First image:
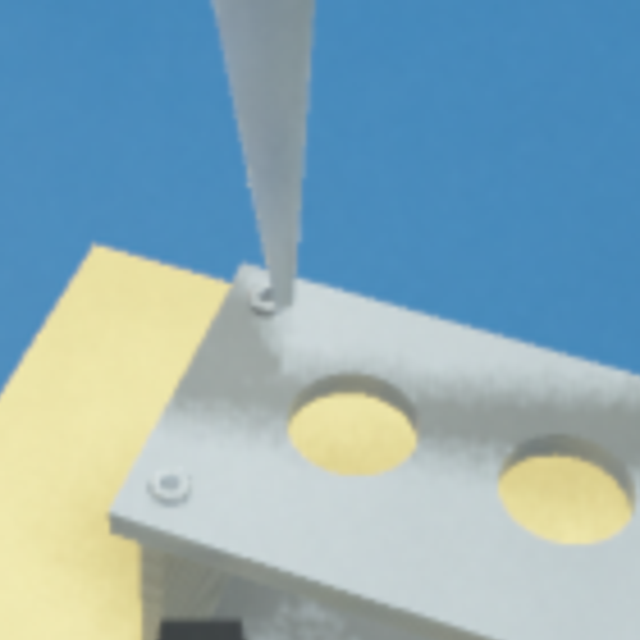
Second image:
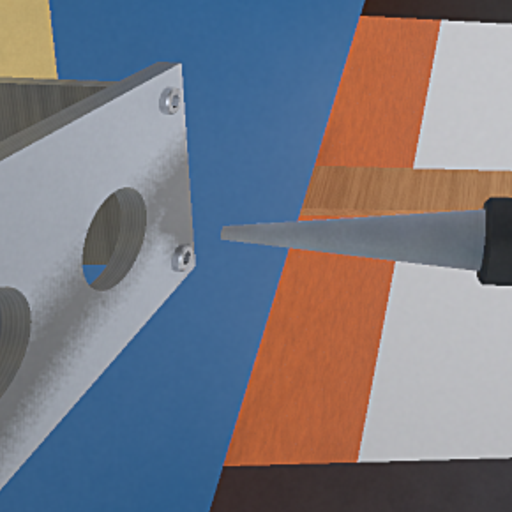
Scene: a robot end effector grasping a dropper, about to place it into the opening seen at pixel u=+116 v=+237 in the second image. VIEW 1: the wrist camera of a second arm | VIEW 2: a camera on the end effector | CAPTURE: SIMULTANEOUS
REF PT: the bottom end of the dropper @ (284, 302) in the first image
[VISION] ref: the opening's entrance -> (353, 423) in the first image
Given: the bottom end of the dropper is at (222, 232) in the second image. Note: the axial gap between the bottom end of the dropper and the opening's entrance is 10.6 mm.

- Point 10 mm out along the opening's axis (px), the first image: (359, 368)
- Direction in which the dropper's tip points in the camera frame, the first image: [0.08, 0.77, 0.63]
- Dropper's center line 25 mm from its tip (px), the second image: (366, 236)
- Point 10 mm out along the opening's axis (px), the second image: (182, 238)
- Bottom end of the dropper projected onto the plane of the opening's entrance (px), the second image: (160, 231)
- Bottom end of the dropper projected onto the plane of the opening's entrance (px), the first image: (281, 361)

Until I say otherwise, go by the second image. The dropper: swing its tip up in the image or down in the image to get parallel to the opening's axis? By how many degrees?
1° down

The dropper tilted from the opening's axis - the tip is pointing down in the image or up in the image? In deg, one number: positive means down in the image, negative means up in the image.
-1

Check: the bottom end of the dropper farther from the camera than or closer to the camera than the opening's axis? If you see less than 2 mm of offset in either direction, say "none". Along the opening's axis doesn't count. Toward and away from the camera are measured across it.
Farther

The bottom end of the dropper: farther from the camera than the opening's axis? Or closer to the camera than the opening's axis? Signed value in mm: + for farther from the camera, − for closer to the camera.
+13

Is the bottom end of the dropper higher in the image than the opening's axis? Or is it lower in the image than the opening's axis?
Higher

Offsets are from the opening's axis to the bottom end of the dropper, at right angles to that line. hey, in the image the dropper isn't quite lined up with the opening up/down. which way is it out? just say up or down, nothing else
up

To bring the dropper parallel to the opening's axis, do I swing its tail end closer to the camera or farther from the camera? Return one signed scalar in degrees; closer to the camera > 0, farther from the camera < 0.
+9

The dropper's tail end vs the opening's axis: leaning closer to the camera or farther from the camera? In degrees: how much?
9° farther

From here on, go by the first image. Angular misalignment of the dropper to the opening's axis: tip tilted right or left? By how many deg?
5° right

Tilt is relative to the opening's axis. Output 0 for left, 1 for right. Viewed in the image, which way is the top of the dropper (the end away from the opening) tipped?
0
